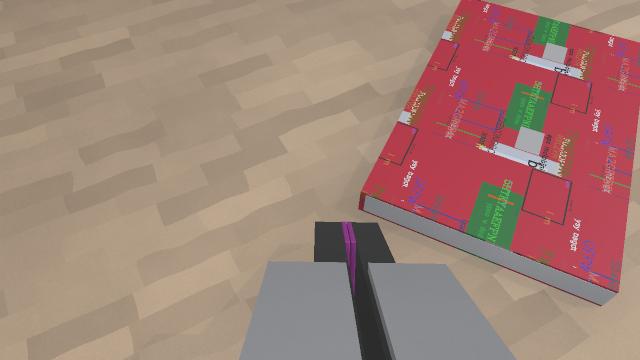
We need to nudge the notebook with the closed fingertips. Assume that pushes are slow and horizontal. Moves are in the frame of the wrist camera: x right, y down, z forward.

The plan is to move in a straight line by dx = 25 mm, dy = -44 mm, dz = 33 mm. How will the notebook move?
It slides, and turns clockwise by about 15° (seen from above).
